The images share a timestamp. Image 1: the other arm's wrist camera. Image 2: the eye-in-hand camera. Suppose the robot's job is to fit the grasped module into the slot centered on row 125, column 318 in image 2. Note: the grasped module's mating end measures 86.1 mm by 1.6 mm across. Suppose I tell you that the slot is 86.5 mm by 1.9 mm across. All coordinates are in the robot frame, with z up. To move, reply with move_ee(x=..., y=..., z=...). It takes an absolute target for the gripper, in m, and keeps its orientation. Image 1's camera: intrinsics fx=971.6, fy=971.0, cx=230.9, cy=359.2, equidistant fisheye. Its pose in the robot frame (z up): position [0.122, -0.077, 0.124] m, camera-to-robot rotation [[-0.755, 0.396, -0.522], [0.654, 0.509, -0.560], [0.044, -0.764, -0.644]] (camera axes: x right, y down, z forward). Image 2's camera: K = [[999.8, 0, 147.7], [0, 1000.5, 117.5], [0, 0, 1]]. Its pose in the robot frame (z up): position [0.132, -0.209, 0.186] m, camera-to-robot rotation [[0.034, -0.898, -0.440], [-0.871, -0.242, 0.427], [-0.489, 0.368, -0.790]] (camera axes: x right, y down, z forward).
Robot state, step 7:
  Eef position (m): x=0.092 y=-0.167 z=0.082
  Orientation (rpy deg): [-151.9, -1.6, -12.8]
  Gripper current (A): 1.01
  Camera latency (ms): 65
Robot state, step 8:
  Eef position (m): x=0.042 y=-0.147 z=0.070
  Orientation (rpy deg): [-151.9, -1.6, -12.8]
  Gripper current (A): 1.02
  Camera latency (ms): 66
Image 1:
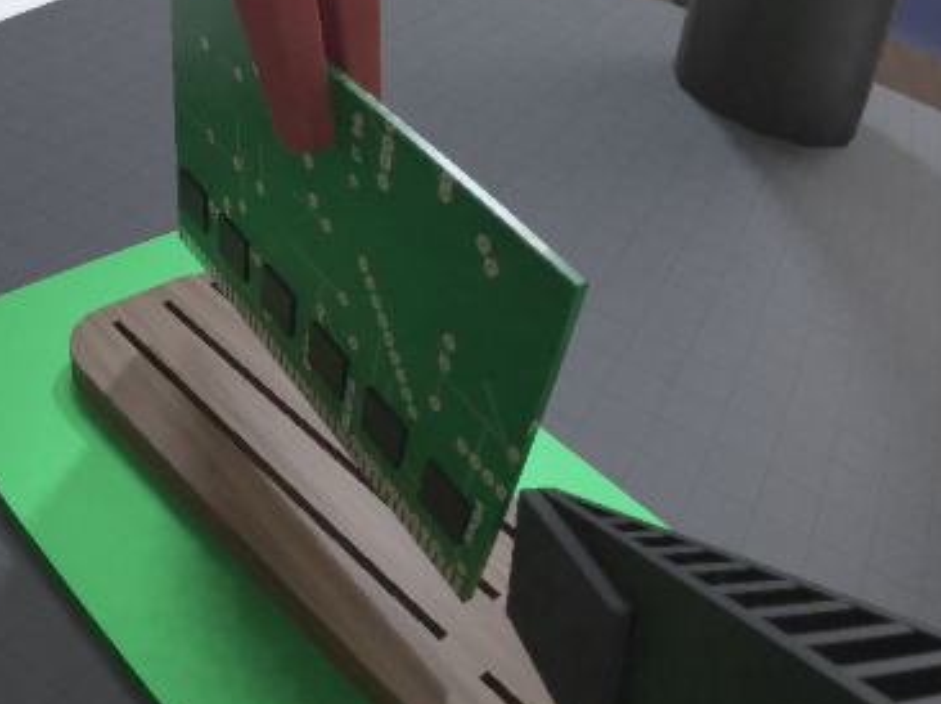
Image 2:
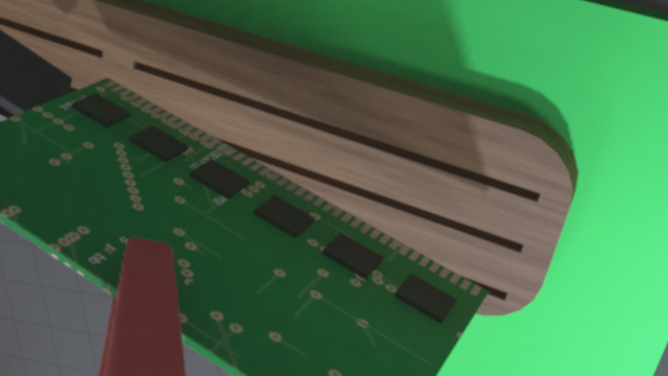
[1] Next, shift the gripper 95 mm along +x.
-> move_ee(x=0.137, y=-0.147, z=0.070)
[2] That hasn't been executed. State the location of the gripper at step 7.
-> x=0.092 y=-0.167 z=0.082
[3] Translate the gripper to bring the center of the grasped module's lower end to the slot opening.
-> move_ee(x=0.049, y=-0.149, z=0.058)
